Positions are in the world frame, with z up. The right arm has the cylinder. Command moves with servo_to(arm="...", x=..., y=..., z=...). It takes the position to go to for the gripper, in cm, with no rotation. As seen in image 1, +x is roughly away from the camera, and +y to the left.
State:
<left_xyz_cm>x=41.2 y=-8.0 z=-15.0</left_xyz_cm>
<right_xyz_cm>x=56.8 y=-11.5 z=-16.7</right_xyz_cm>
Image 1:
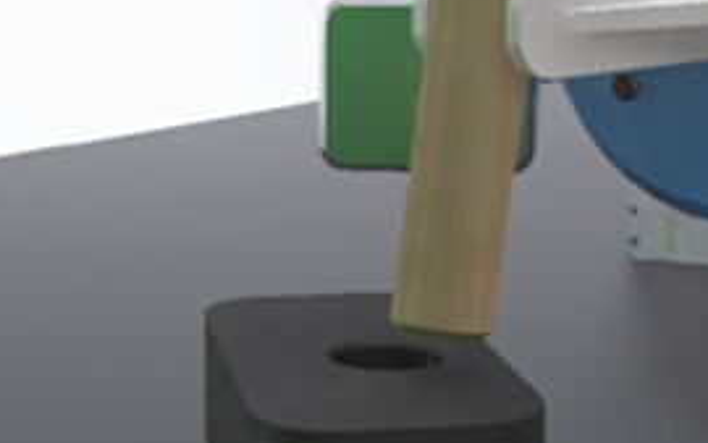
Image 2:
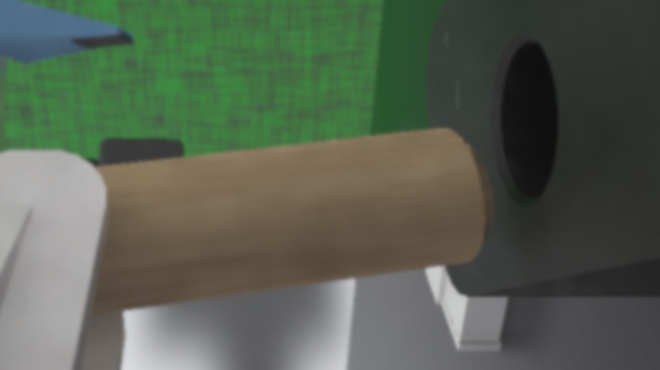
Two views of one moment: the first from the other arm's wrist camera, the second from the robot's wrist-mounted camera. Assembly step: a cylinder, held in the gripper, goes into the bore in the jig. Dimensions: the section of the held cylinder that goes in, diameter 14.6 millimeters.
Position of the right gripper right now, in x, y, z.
x=56.8 y=-11.5 z=-16.7
